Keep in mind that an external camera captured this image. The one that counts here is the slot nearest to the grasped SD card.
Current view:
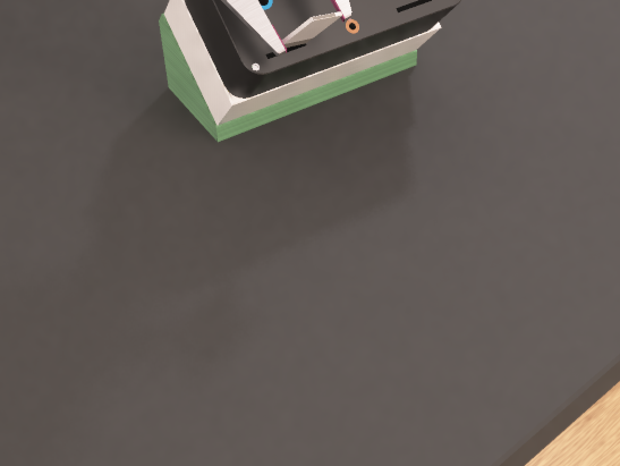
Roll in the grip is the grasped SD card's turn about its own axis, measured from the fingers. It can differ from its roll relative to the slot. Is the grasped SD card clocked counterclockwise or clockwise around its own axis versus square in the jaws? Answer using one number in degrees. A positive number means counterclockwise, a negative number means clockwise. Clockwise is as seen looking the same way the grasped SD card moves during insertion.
-4.8

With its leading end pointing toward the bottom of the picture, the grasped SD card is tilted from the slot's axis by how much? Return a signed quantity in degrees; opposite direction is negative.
9.7

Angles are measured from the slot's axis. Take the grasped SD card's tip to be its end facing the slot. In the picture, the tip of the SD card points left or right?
left

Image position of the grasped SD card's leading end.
(290, 44)

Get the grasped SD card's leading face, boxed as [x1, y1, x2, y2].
[274, 39, 306, 49]

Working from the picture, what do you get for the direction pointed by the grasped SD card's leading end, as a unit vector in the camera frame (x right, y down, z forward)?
[-0.64, 0.30, 0.70]

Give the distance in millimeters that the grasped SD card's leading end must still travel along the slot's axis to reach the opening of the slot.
7.0 mm

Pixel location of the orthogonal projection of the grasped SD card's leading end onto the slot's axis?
(290, 44)

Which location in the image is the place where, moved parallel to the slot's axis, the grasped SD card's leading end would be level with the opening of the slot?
(286, 49)

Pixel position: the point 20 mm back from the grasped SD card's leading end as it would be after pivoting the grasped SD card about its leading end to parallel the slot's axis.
(302, 30)
